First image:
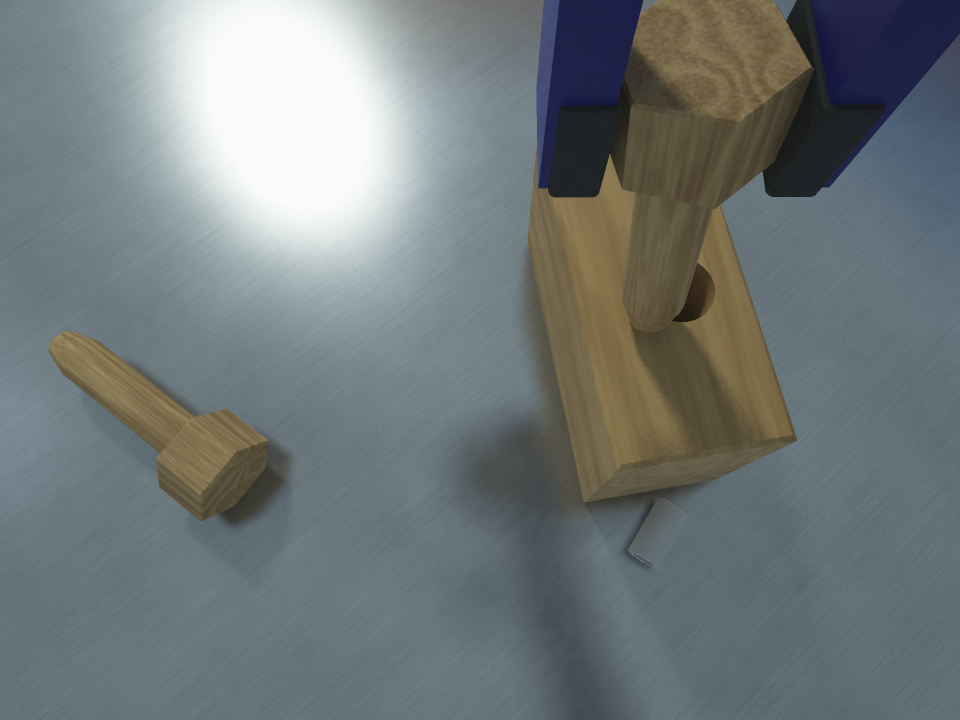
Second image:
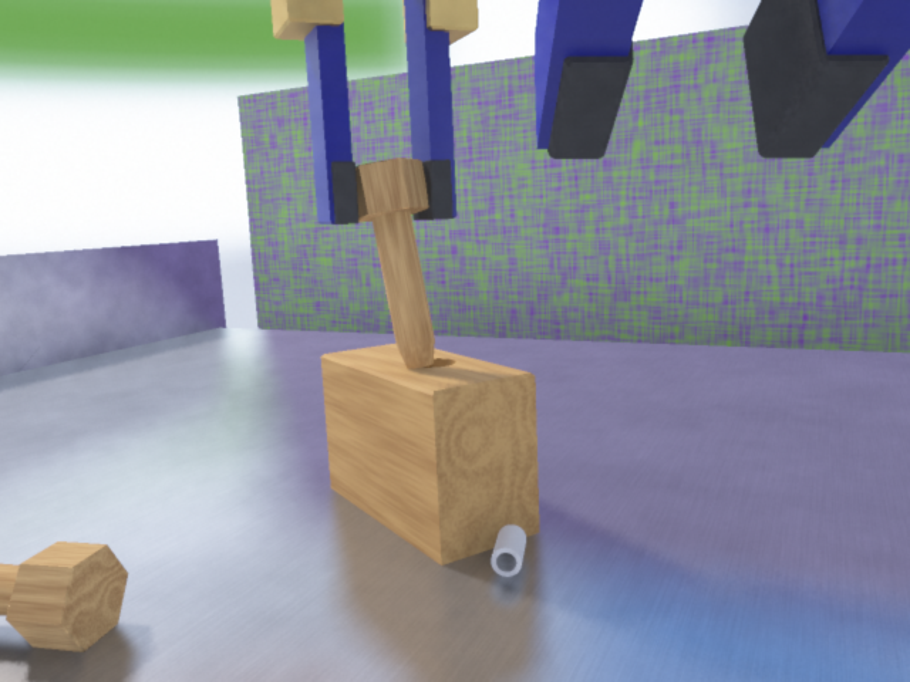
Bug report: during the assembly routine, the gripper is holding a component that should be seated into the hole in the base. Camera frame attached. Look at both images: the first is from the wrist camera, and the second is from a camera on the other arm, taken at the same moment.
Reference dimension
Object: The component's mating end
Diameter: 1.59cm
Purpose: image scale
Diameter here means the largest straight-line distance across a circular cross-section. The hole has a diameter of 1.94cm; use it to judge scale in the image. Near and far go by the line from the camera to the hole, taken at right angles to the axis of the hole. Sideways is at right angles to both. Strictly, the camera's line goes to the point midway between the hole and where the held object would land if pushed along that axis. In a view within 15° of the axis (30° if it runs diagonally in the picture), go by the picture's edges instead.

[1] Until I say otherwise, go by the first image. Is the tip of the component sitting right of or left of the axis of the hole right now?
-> Left
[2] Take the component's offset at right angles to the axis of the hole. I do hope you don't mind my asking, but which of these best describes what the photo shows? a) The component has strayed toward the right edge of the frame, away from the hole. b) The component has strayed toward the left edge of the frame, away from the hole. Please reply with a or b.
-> b
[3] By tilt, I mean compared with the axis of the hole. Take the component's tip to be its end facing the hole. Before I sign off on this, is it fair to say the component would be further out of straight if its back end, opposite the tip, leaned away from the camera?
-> Yes
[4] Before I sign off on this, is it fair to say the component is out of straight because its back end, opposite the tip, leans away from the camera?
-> Yes
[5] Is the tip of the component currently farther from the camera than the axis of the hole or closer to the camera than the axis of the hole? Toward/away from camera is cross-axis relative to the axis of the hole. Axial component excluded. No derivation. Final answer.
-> Closer
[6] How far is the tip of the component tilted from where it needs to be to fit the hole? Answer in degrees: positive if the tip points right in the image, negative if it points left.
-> +9°
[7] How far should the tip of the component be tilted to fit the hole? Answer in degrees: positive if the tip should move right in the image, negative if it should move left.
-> -9°
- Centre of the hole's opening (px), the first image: (678, 288)
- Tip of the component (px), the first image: (649, 314)
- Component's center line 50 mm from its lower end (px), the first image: (676, 188)
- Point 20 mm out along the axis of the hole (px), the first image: (700, 254)
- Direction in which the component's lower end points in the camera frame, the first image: [0.11, 0.45, 0.89]
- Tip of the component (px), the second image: (420, 366)
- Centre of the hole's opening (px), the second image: (433, 362)
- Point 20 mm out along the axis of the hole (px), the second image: (431, 316)
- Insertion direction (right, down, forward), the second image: [0.04, 0.98, 0.17]
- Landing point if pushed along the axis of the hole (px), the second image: (420, 368)
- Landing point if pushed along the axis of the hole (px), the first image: (648, 316)
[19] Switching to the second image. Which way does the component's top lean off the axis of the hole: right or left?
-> Left
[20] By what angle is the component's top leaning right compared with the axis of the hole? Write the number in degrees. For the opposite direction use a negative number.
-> -8
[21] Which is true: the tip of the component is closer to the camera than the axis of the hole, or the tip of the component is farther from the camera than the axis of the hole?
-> Closer
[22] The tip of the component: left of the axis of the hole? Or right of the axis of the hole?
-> Left
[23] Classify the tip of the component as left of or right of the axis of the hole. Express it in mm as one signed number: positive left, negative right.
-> 5.5
